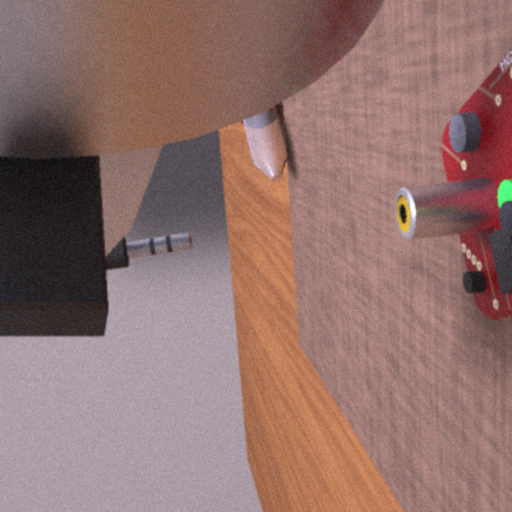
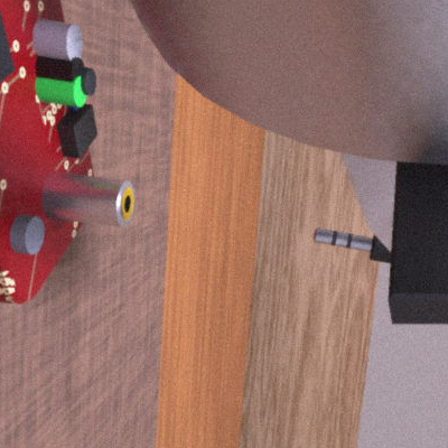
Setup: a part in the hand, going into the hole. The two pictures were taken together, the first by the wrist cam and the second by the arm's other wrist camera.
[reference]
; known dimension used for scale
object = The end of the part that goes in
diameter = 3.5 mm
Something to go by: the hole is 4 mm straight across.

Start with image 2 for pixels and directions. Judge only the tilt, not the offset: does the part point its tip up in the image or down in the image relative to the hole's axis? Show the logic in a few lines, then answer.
Tip at [313, 234]
10 mm back along its center line: [356, 242]
If it were straight, that would be at [357, 239]
The difference has a component of 3.0 px down in the image
At about 4.23 px/mm, that's 3.0 / 4.23 = 0.7 mm
Its tail end leans asin(0.7 / 10) = 4° that way, so its tip points up in the image
=> Up
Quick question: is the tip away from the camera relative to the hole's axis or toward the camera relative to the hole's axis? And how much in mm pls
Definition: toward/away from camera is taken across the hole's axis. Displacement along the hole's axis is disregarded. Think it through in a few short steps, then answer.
Image 2: tip at [313, 234], hole at [127, 204]
Image 1: tip at [192, 240], hole at [403, 213]
Let g be the gap along the axis, d the offset away from image 2's camera, and s the offset downward in image 2
s ≈ 2.0 mm
In image 2 it looks 39.0 mm out along the axis: 0.95 g + 0.31 d = 39.0
In image 1 it looks 0.6 mm across the axis (down is positive): 0.93 d - 0.37 s = 0.6
Solving: g = 40.6 mm, d = 1.4 mm
=> 1.4 mm away
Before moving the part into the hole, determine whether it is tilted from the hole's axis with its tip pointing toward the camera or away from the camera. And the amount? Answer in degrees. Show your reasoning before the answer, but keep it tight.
If it were straight, the part would be seen about 87° from end-on
It's seen about 92° from end-on
Its tail end leans 92 - 87 = 5° away from the camera, so its tip points toward the camera
=> 5° toward
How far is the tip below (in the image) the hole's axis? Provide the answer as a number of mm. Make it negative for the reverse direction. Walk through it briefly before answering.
Tip at [313, 234], hole at [127, 204]
Gap along the axis ≈ 40.5 mm
Pushed straight in, it lands at [128, 213]
Its miss has a component of 8.9 px down in the image
Scale that way ≈ 4.53 px/mm
Offset = 8.9 / 4.53 = 2.0 mm
=> +2.0
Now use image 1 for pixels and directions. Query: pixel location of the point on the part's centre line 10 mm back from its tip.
[144, 247]
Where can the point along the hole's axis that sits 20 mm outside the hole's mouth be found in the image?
[296, 225]
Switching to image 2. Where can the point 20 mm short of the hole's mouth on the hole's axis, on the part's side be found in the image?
[222, 215]
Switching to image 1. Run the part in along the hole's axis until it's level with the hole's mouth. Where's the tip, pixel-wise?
[399, 217]
